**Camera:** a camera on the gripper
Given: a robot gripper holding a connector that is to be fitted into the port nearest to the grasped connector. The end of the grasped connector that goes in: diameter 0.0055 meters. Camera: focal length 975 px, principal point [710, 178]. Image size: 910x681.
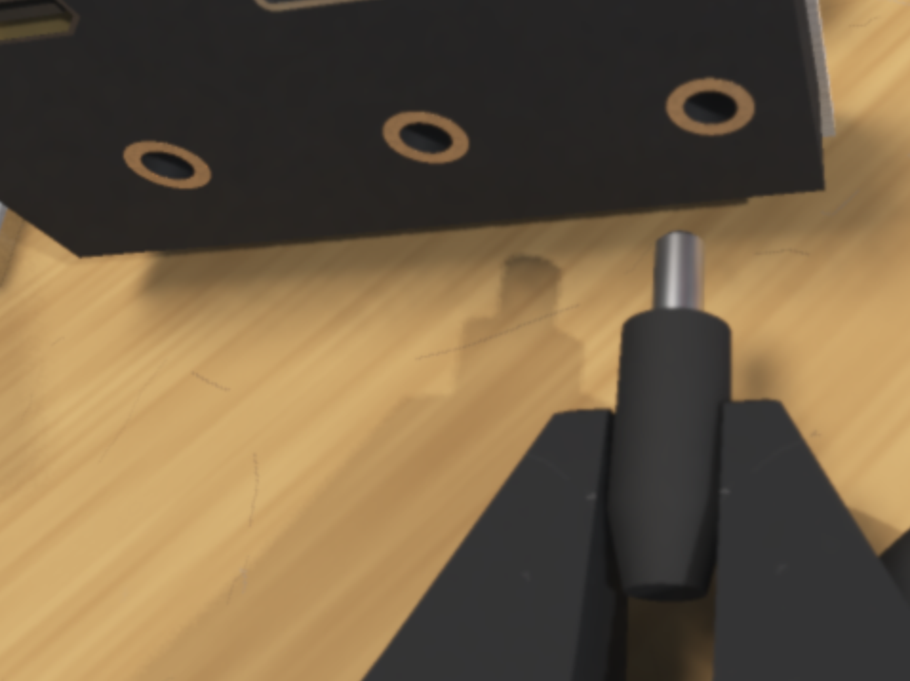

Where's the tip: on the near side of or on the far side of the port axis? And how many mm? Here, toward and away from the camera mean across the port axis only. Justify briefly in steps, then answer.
Tip at [680, 239], port at [710, 107]
Gap along the axis ≈ 13.5 mm
Pushed straight in, it lands at [684, 140]
Its miss has a component of 33.0 px to the far side
Scale that way ≈ 5.44 px/mm
Offset = 33.0 / 5.44 = 6.1 mm
Final answer: Far side, 6.1 mm

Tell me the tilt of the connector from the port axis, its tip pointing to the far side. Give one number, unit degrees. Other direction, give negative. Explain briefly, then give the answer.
Tip at [680, 239]
30 mm back along its center line: [668, 524]
If it were straight, that would be at [669, 524]
The difference has a component of 0.0 px to the far side
At about 3.09 px/mm, that's 0.0 / 3.09 = 0.0 mm
Its rear end leans asin(0.0 / 30) = 0° that way
Final answer: 0
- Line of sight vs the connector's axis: 59°
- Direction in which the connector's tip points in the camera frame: [0.02, -0.82, 0.57]
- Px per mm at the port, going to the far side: 5.7
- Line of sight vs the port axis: 51°
